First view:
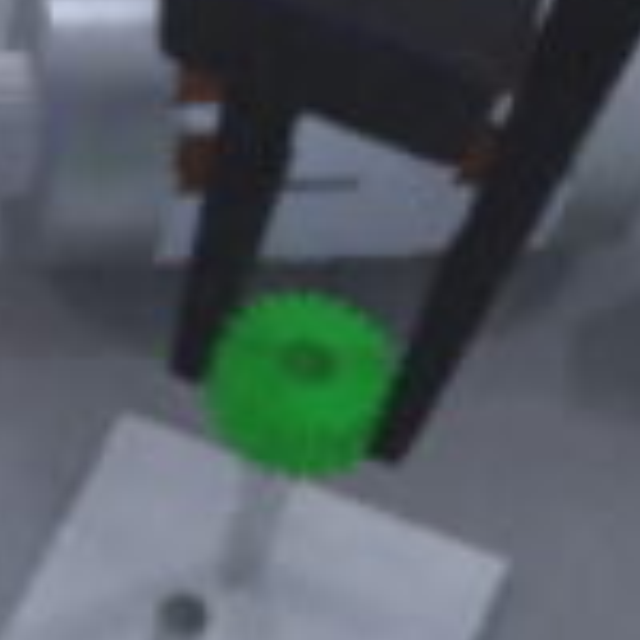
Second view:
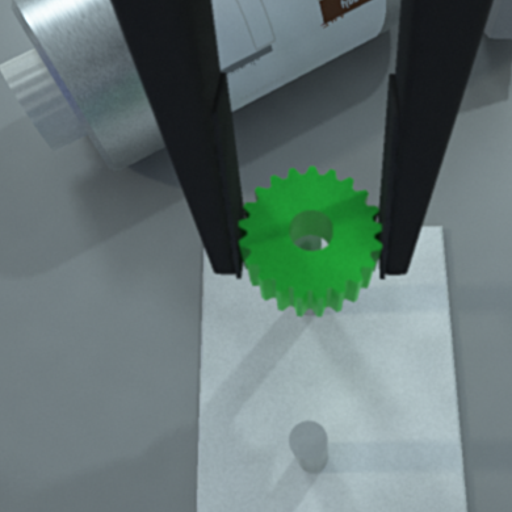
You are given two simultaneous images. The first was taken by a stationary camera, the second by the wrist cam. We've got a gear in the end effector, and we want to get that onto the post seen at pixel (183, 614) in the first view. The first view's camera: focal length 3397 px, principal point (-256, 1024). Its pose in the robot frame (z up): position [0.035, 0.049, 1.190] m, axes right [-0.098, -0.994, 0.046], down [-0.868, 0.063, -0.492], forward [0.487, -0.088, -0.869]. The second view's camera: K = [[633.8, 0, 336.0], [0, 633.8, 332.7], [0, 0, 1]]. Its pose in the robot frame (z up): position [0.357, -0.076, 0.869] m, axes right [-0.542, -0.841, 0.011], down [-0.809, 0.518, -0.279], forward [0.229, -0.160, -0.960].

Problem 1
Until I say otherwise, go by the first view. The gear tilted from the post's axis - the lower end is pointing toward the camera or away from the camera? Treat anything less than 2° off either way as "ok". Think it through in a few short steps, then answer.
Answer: If it were straight, the gear would be seen about 41° from end-on
It's seen about 41° from end-on
Its upper end leans 41 - 41 = 0°
Final answer: ok
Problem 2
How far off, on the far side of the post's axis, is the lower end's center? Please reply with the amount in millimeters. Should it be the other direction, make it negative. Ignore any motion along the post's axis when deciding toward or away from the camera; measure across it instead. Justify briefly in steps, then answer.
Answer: Lower end at (290, 409), post at (183, 614)
Gap along the axis ≈ 9.4 mm
Pushed straight on, it lands at (281, 444)
Its miss has a component of 188.9 px away from the camera
Scale that way ≈ 4.49 px/mm
Offset = 188.9 / 4.49 = 42.1 mm
Final answer: +42.1
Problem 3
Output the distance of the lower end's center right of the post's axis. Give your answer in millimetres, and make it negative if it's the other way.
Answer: +8.5
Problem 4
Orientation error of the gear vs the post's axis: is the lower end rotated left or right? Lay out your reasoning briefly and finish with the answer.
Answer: Lower end at (290, 409)
10 mm back along its center line: (303, 373)
If it were straight, that would be at (301, 372)
The difference has a component of 2.3 px right
At about 5.81 px/mm, that's 2.3 / 5.81 = 0.4 mm
Its upper end leans asin(0.4 / 10) = 2° that way, so its lower end points left
Final answer: Left
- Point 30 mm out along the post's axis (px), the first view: (212, 505)
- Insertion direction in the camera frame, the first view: [-0.05, 0.49, 0.87]
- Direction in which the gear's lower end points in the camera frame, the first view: [-0.08, 0.47, 0.88]
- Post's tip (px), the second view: (308, 440)
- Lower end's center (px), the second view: (310, 254)
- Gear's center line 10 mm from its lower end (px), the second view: (311, 236)
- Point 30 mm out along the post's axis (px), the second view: (303, 421)
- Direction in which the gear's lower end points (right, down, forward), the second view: [-0.05, 0.28, 0.96]
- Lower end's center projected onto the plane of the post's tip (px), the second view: (311, 268)
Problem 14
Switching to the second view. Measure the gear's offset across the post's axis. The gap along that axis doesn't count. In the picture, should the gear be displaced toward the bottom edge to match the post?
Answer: Yes
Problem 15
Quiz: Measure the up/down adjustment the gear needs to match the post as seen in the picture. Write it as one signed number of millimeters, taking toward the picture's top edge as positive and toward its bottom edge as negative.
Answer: -43.0 mm
